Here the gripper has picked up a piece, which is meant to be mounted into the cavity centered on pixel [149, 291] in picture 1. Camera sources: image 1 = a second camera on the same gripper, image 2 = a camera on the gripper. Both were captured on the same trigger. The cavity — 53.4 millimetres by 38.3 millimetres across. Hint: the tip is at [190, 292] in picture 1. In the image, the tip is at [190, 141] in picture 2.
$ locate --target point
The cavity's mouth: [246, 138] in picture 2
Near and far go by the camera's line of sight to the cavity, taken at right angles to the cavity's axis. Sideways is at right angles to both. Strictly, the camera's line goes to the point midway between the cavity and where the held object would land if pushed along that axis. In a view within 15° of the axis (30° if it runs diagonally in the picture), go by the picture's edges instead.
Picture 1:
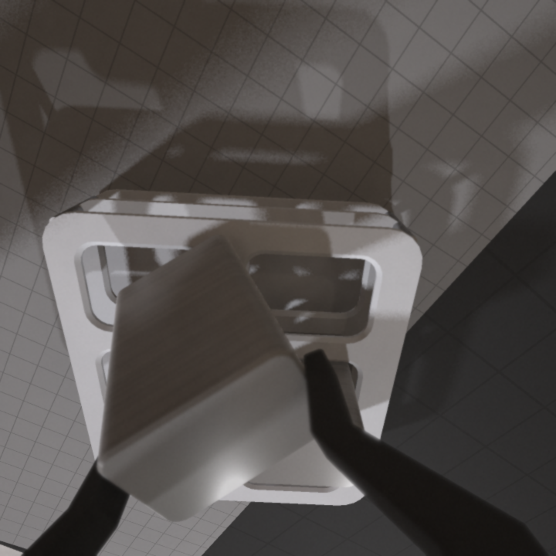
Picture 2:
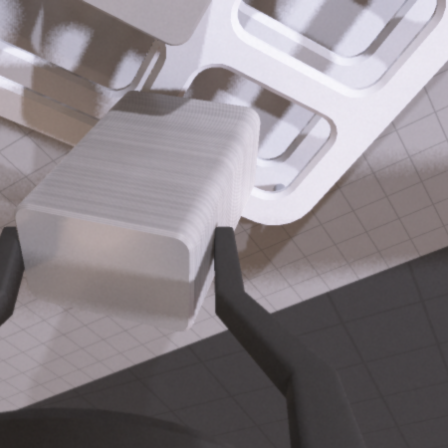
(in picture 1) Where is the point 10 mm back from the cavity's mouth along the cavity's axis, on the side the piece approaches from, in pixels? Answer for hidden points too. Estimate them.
[140, 303]
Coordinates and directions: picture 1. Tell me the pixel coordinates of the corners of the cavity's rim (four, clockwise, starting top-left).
[75, 245], [212, 252], [214, 333], [92, 327]
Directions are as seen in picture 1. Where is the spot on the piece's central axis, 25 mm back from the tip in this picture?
[198, 327]
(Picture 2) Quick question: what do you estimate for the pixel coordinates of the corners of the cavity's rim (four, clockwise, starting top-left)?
[206, 60], [341, 129], [278, 201], [153, 147]
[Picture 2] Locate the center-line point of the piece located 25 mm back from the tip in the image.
[165, 178]
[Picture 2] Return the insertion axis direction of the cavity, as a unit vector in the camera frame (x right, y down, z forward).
[0.00, -0.74, 0.67]
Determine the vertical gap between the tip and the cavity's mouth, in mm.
8 mm
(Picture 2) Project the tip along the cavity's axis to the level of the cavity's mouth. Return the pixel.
[190, 127]
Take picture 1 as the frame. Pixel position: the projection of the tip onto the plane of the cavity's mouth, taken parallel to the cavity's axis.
[194, 282]
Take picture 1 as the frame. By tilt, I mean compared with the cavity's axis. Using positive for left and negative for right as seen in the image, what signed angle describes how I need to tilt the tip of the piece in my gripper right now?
-16°
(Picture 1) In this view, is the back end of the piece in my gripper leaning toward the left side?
No
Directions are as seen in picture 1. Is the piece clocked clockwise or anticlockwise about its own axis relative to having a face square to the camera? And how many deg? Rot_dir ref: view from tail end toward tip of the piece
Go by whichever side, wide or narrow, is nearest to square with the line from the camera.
Anticlockwise, 20 deg
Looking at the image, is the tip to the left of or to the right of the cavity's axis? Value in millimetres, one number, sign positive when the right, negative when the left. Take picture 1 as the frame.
14
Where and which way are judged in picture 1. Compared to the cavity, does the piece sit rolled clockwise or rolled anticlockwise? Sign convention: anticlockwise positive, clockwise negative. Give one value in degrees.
29
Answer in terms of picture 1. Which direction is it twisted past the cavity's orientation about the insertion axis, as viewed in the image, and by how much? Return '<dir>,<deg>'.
counterclockwise,29
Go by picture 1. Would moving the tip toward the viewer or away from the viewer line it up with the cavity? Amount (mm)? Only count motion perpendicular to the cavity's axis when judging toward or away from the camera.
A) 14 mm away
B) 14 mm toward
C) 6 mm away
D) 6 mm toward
A
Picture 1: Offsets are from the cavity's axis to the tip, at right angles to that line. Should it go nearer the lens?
No
